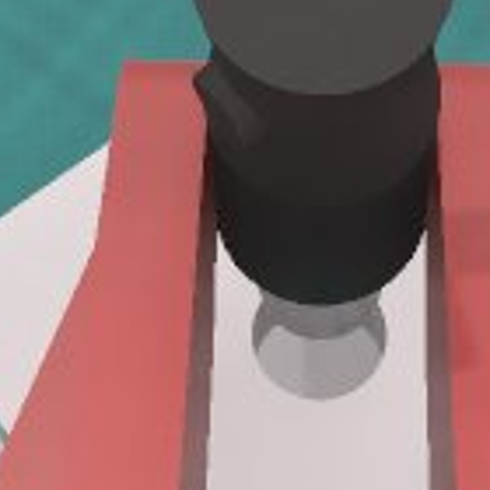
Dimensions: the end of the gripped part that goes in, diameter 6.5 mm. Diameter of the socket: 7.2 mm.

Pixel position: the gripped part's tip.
(320, 281)
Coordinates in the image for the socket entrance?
(319, 334)
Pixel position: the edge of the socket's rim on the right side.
(386, 335)
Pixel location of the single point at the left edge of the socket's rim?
(251, 334)
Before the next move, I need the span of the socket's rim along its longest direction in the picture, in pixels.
135 px
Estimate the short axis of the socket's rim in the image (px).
129 px
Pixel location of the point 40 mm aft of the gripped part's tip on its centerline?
(322, 9)
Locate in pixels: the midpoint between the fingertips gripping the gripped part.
(321, 140)
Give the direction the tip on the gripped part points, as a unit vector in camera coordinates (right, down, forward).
[0.02, 0.31, 0.95]
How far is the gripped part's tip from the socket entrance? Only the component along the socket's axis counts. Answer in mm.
5 mm
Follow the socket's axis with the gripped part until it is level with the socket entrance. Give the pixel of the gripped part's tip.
(320, 311)
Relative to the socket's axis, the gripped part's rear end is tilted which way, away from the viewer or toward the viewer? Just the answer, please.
Toward
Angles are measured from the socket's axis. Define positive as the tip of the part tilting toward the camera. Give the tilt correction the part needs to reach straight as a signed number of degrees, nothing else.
3
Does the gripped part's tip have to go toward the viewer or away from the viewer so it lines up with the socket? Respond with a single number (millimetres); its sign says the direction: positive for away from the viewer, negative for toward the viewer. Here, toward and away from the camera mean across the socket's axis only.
-1
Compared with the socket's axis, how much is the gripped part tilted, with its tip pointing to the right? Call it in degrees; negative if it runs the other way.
0
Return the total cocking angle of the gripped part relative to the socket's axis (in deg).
3°
